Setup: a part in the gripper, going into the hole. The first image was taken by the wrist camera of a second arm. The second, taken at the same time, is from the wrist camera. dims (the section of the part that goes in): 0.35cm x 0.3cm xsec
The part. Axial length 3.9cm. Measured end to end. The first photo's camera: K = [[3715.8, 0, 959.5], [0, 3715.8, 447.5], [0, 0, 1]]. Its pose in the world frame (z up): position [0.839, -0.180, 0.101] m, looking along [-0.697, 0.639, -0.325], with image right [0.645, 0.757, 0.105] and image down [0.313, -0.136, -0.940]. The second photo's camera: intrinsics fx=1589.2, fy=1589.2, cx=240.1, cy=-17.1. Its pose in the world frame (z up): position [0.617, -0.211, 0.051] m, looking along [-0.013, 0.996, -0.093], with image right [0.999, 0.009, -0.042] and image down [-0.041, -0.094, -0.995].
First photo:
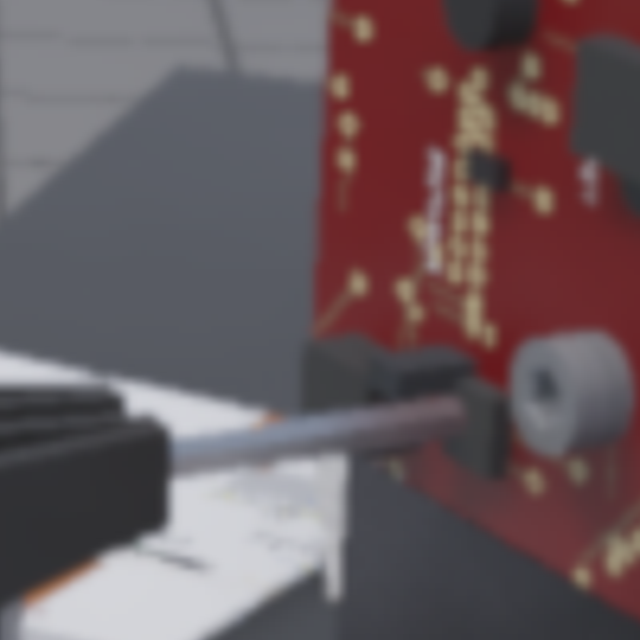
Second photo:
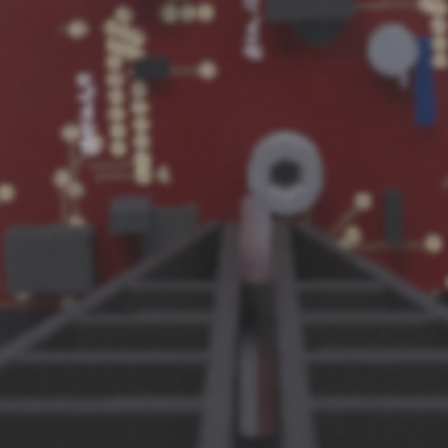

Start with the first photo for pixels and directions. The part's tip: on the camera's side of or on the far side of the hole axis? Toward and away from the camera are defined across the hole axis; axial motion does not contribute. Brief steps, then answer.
The first photo: leading end at (456, 417), hole at (543, 397)
The second photo: leading end at (255, 205), hole at (285, 177)
Let g be the gap along the axis, d the offset away from the first photo's camera, and s the offset downward in the first photo
s ≈ 0.5 mm
In the first photo it looks 6.7 mm out along the axis: 0.83 g + 0.55 d = 6.7
In the second photo it looks -3.8 mm across the axis (right is positive): -0.94 d + 0.34 s = -3.8
Solving: g = 5.3 mm, d = 4.2 mm
So: Far side
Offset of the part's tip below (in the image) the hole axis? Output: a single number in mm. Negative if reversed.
0.5
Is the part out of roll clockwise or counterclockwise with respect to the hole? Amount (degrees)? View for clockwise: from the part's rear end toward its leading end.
Hard to tell from this view: somewhere between 30 deg clockwise and 4 deg counterclockwise. I'd look again from closer, or from another side.
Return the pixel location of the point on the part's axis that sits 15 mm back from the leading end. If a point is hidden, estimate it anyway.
(284, 442)
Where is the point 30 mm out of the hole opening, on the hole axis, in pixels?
(193, 451)
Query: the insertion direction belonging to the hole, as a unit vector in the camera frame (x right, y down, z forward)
[0.76, -0.14, 0.64]
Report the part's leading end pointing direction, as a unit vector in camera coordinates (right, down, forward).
[0.76, -0.13, 0.64]
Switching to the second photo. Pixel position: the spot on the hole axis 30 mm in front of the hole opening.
(291, 240)
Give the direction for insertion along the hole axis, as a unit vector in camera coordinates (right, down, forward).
[0.01, -0.09, 1.00]
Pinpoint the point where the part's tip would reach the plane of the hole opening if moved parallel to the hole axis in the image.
(255, 195)
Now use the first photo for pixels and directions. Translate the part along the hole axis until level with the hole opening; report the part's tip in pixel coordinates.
(514, 408)
